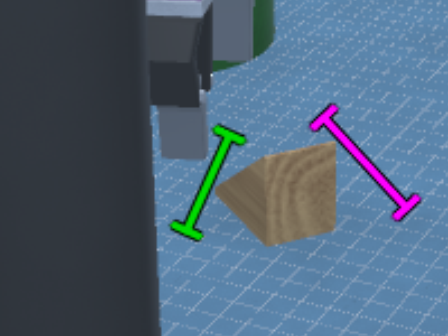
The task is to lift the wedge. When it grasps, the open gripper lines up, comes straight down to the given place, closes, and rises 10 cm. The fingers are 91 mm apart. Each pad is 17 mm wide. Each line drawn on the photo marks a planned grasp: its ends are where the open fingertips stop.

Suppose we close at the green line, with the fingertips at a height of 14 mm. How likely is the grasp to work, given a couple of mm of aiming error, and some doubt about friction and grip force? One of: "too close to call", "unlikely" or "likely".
unlikely
